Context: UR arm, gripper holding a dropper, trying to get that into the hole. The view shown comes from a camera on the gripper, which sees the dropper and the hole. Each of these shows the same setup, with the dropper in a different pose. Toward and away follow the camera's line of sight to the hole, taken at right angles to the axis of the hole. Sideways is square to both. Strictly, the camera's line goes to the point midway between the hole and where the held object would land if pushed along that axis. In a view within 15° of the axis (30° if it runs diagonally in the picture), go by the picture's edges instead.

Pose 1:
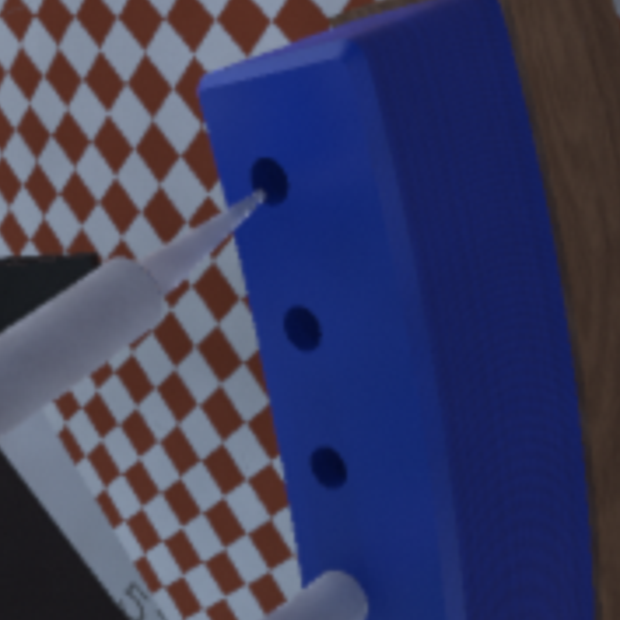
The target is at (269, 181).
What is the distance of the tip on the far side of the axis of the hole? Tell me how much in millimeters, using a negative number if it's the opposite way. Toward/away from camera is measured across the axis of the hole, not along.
+1.2
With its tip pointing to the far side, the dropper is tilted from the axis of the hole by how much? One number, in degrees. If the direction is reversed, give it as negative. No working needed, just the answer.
+3
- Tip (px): (261, 194)
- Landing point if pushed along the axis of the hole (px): (266, 192)

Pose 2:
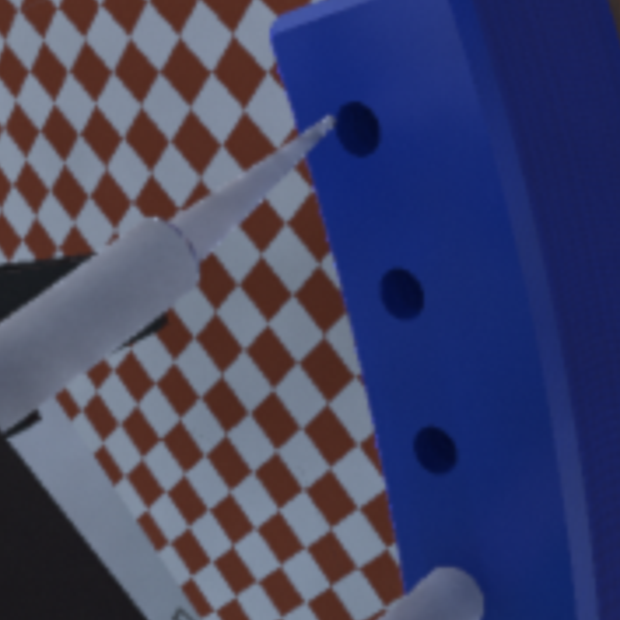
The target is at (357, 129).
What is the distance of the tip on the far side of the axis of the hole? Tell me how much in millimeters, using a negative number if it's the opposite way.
+1.9
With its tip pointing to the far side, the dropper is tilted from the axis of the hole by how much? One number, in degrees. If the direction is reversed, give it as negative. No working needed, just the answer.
-14
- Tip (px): (332, 119)
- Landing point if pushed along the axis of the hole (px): (337, 117)

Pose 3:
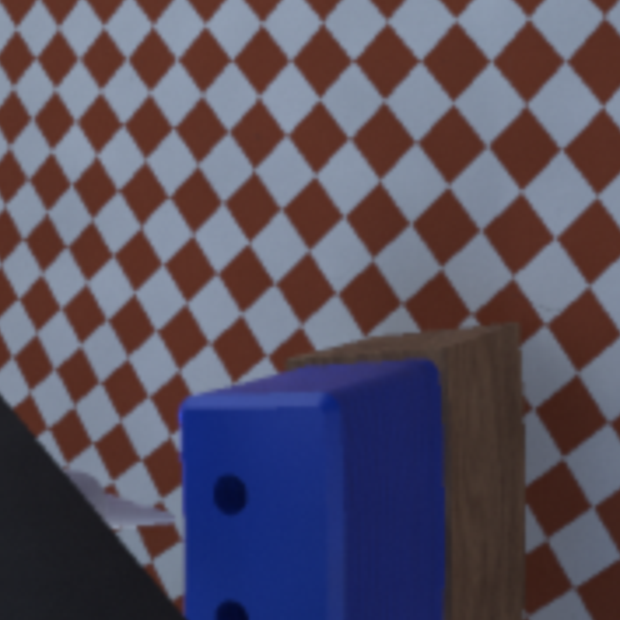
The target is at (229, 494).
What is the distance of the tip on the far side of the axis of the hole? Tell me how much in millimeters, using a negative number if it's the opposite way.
-1.0
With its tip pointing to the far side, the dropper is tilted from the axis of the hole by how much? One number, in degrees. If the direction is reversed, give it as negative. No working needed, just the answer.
+16
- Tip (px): (172, 518)
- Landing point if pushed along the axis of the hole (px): (236, 495)

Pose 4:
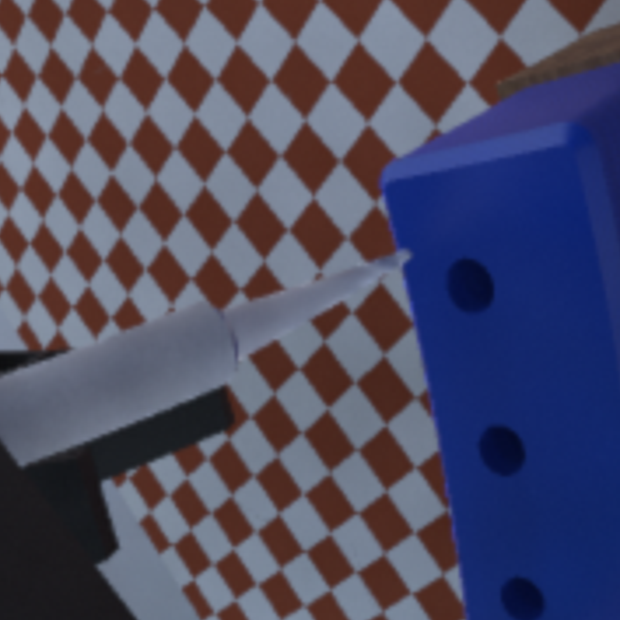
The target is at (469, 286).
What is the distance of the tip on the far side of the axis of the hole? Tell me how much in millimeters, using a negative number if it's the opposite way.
+3.7
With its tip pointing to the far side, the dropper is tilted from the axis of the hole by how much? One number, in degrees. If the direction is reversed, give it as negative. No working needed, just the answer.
-15
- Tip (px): (408, 254)
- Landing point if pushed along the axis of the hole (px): (416, 248)

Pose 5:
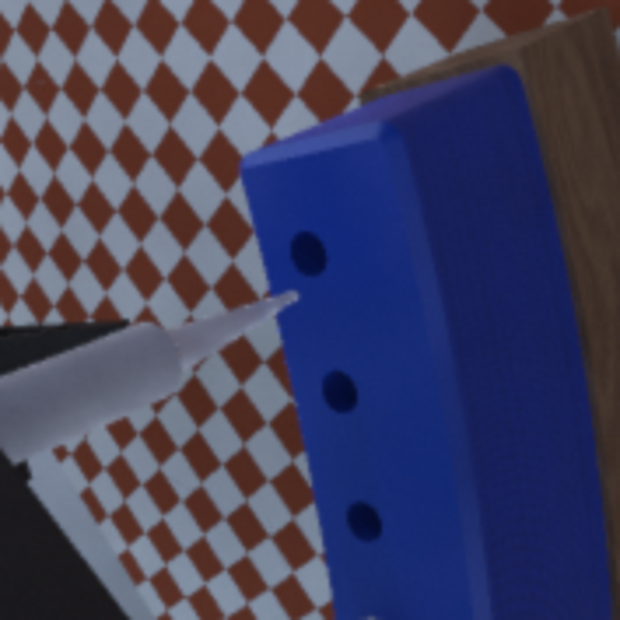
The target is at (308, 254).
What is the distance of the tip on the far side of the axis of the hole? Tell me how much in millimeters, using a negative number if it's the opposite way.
-2.5
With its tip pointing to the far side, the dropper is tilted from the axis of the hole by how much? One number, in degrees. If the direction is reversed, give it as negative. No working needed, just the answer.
+3
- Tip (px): (295, 294)
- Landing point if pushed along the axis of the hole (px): (333, 273)

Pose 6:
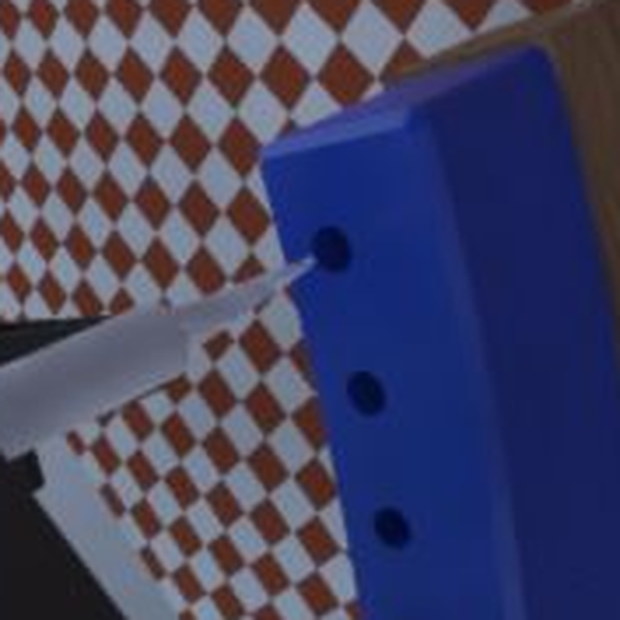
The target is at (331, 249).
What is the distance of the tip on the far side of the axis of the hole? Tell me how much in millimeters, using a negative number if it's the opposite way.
0.0
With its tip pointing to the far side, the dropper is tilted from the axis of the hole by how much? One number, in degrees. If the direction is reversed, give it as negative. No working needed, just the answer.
0
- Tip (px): (309, 261)
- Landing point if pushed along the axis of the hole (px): (331, 249)

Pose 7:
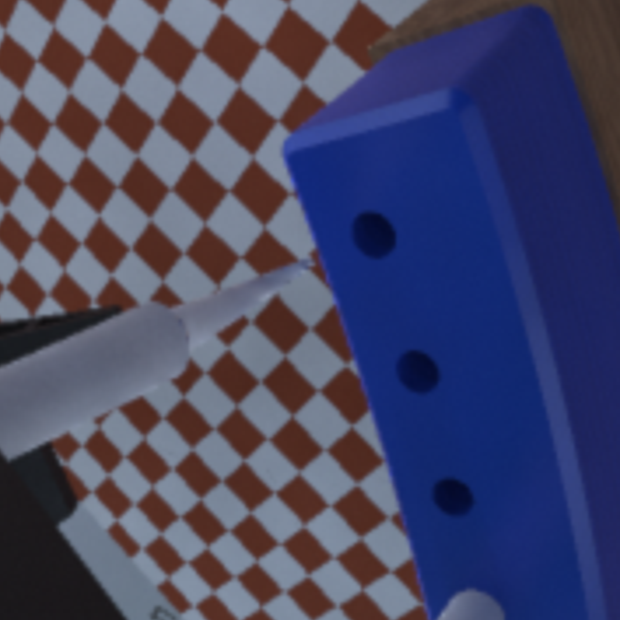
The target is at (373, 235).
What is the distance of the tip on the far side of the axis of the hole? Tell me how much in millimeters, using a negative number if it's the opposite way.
+4.9
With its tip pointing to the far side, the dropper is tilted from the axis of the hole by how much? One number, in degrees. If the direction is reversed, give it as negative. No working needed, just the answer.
-3
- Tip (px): (309, 261)
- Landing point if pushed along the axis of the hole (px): (333, 239)

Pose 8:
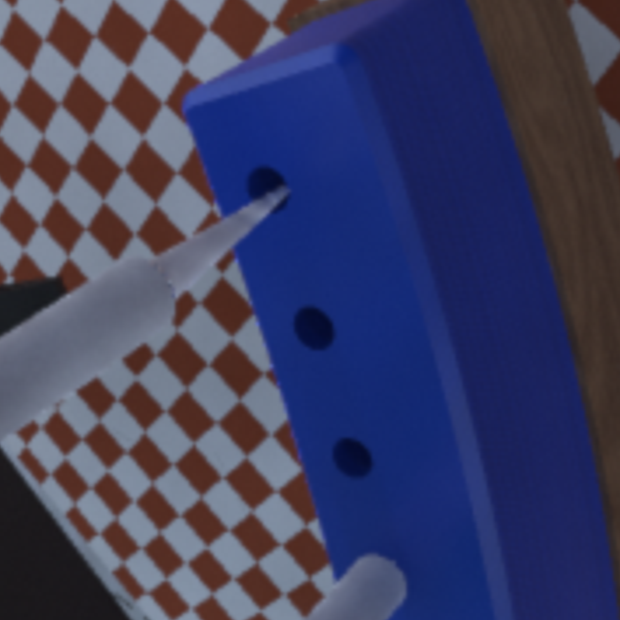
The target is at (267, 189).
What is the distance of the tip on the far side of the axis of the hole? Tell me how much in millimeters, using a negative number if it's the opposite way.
-4.0
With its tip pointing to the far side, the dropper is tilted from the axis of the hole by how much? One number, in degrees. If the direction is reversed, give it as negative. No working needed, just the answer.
-7
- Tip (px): (284, 190)
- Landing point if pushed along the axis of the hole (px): (294, 183)
